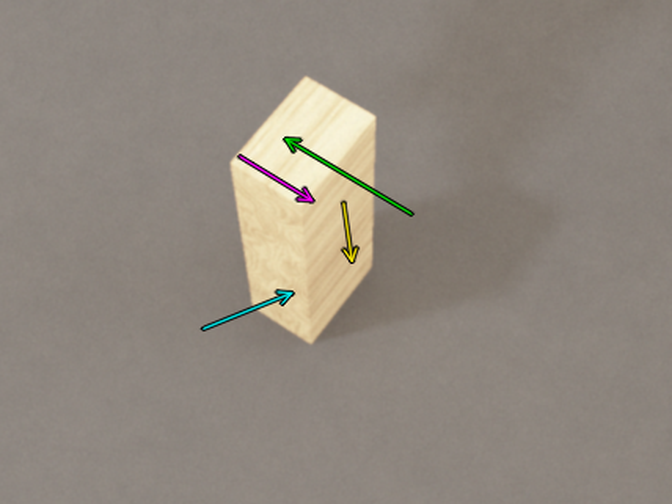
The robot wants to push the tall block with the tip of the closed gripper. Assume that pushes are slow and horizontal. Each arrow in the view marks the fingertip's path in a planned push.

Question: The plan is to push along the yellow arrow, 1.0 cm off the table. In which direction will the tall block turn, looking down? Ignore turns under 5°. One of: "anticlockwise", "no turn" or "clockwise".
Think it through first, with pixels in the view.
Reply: The push goes from (343, 202) to (352, 261).
In the view, it goes mostly down.
The center of mass is at (308, 220). Projected to the push's height, it's at (312, 275).
The push's line passes right of the center of mass.
Pushing down, right of the center of mass, turns it clockwise.
Answer: clockwise
